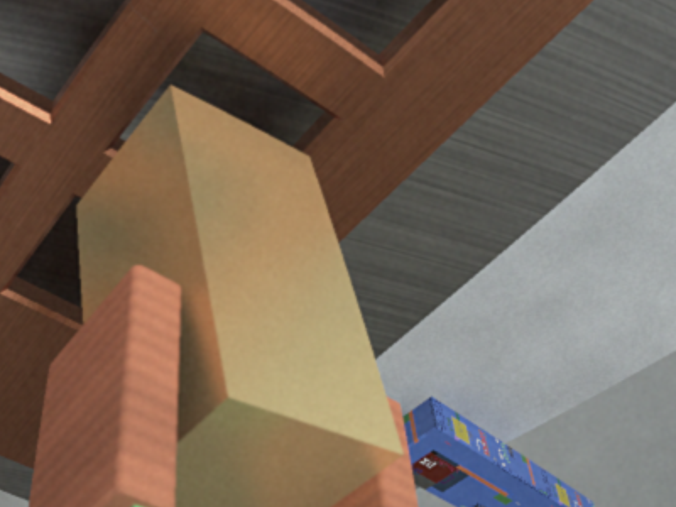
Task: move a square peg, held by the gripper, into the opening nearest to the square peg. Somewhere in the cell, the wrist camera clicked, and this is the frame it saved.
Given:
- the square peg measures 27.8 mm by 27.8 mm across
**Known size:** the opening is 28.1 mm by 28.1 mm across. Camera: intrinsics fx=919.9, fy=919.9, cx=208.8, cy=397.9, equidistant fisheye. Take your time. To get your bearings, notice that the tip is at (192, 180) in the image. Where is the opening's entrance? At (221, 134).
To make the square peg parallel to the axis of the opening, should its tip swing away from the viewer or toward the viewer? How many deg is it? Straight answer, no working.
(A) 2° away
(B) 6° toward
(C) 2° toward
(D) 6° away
D
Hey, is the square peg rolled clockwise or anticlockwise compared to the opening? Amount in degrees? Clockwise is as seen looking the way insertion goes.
0°
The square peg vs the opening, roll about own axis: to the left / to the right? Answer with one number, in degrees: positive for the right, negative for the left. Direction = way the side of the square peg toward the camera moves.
0
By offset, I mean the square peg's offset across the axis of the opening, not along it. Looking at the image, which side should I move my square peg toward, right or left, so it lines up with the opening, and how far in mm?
Right, 5.0 mm
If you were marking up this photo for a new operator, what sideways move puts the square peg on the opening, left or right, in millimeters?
Right, 5.0 mm
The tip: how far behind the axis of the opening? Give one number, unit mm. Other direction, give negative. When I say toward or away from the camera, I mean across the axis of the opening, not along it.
1.3
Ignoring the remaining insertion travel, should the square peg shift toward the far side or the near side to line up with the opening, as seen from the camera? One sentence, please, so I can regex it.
It should shift toward the near side.
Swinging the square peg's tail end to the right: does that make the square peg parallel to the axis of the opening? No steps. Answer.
No
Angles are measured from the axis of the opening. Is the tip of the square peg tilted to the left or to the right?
The tip is tilted to the left.
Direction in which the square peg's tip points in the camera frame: [-0.13, -0.80, 0.58]
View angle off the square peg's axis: 41°
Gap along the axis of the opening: 12.2 mm
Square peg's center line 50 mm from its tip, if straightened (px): (188, 409)
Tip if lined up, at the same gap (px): (222, 173)
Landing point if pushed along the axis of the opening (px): (193, 140)
